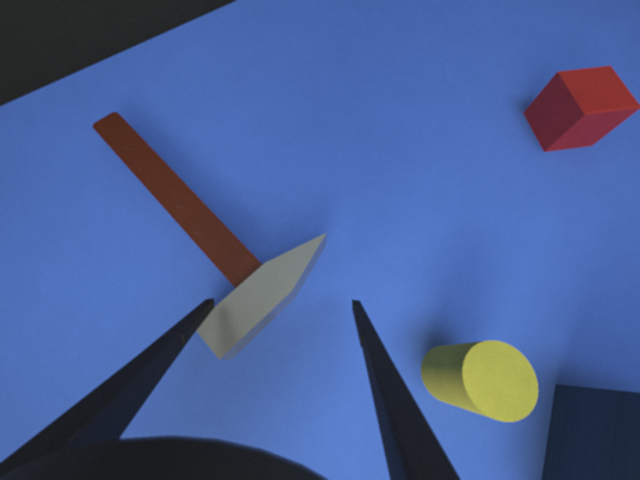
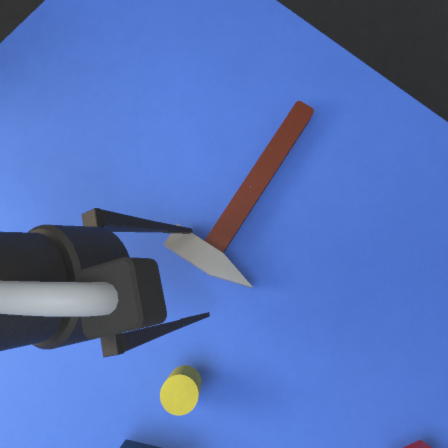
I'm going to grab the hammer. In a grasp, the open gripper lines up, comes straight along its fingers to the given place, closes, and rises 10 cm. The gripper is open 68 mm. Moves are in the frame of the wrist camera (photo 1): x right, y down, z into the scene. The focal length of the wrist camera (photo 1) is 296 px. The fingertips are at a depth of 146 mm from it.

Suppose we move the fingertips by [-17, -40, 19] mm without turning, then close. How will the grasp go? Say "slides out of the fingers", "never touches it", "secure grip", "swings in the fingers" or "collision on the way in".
never touches it

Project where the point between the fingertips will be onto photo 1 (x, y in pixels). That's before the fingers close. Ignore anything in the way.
[256, 224]

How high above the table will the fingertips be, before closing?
29 mm
